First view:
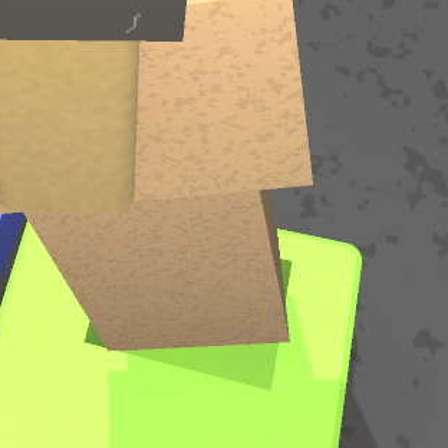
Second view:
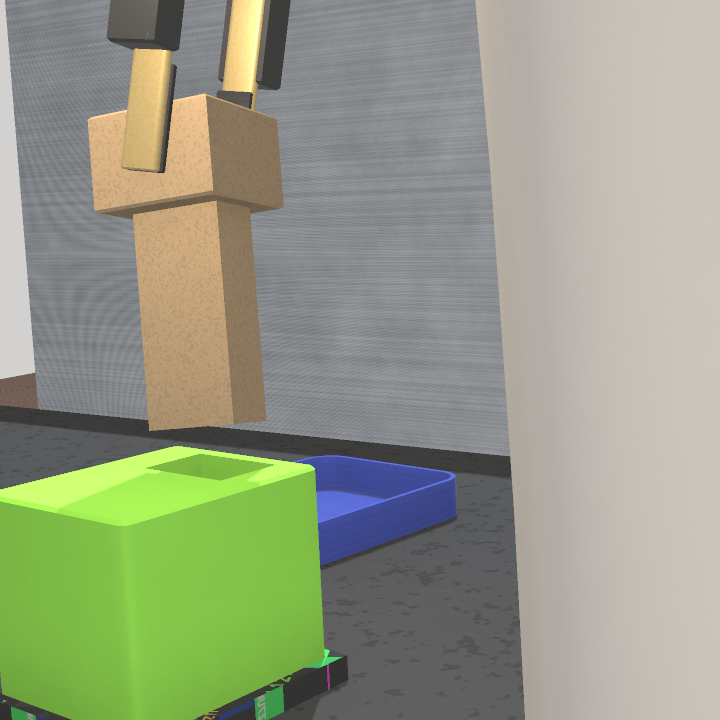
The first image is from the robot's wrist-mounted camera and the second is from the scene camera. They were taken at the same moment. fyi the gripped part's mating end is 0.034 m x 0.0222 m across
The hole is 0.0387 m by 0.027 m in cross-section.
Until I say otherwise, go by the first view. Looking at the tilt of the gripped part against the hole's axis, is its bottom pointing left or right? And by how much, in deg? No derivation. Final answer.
5 degrees right
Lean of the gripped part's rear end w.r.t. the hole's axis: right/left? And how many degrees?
5 degrees left
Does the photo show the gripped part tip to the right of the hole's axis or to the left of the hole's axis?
Right
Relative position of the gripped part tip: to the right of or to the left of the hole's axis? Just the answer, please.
Right
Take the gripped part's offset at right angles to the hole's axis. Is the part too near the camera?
Yes
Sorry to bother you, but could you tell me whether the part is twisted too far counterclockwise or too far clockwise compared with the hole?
Counterclockwise
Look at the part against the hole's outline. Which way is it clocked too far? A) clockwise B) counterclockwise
B
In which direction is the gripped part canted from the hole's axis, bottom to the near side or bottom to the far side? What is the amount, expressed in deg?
9 degrees to the near side
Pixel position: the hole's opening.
(188, 301)
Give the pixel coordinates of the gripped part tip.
(194, 291)
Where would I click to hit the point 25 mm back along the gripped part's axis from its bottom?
(171, 230)
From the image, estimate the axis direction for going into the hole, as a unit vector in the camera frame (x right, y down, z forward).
[0.17, 0.51, 0.85]
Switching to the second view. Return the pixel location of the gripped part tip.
(208, 426)
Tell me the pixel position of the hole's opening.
(209, 466)
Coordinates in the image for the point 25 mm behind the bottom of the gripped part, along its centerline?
(202, 354)
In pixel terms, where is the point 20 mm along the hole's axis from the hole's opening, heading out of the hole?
(206, 410)
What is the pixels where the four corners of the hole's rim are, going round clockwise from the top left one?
(143, 468), (200, 453), (276, 464), (220, 480)
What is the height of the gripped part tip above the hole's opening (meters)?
0.0149
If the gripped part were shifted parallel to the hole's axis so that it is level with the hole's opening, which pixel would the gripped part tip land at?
(210, 468)
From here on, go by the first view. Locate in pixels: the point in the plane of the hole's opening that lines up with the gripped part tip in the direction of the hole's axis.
(197, 311)
